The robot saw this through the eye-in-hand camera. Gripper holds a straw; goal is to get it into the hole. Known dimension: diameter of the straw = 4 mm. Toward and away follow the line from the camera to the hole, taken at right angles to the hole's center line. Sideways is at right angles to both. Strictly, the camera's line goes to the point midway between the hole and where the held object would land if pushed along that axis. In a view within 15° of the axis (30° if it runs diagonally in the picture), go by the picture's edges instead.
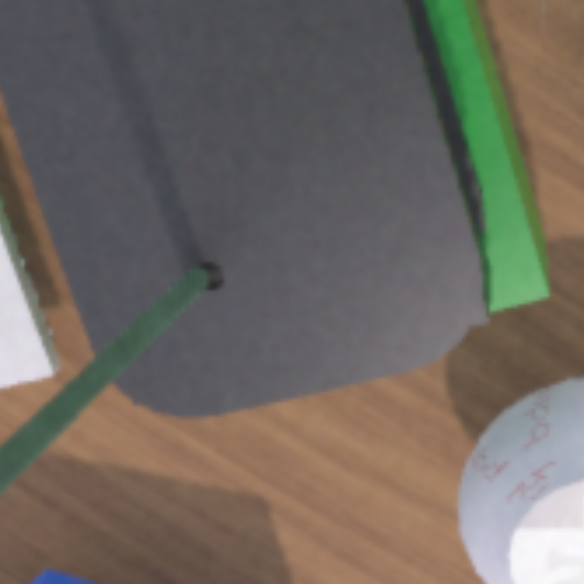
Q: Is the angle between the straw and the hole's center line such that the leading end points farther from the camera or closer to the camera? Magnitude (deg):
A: 4° farther
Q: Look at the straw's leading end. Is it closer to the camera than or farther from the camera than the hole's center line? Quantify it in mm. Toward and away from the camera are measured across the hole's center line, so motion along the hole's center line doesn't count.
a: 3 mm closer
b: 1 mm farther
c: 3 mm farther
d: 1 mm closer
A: b
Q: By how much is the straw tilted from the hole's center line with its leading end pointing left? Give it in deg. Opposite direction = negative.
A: -6
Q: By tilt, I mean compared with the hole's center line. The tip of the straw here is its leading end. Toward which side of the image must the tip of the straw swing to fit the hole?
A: Left
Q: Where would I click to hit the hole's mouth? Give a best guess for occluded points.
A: [209, 276]
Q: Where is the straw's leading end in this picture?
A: [196, 279]
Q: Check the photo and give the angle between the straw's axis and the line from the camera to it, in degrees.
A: 20
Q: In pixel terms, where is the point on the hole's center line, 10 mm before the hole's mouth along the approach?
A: [198, 298]
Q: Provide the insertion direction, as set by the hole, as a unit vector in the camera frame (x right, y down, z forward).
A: [0.08, -0.15, 0.98]
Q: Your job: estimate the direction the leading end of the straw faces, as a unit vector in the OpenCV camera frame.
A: [0.14, -0.04, 0.99]
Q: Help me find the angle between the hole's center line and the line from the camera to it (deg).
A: 23
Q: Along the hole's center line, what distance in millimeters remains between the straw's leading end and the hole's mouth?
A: 0 mm
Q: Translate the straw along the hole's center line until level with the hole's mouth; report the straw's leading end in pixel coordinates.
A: [197, 278]
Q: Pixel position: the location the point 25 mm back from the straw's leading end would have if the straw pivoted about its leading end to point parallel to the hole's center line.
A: [166, 336]
